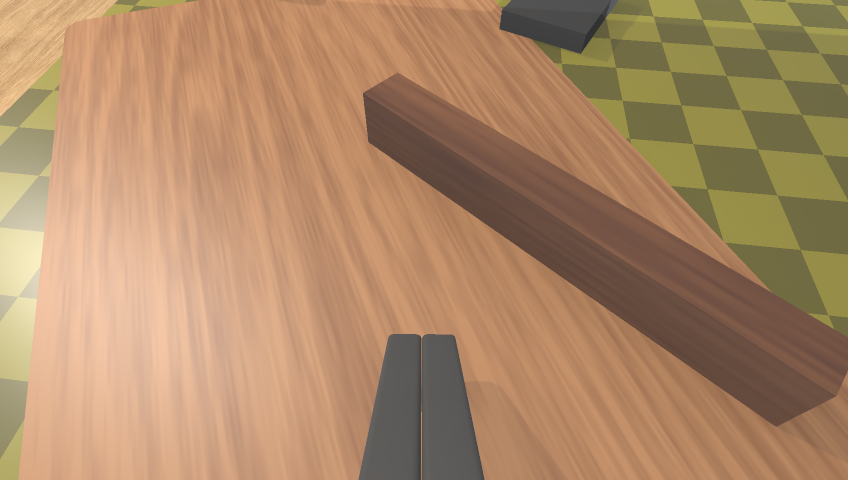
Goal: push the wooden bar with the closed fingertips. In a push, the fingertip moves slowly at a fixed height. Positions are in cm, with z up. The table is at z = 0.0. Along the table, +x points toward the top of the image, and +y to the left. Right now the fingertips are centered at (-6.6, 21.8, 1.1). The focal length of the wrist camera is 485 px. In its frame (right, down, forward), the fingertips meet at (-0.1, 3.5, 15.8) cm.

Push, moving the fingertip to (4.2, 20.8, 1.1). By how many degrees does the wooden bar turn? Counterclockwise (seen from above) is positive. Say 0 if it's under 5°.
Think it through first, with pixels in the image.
The push goes from (421, 348) to (443, 129).
In the image, it goes mostly up.
The center of mass is at (553, 218). Projected to the push's height, it's at (551, 222).
The push's line passes left of the center of mass.
Pushing up, left of the center of mass, turns it clockwise.
Answer: -15

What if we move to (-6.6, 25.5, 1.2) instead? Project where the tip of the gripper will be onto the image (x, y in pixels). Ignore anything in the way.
(309, 346)
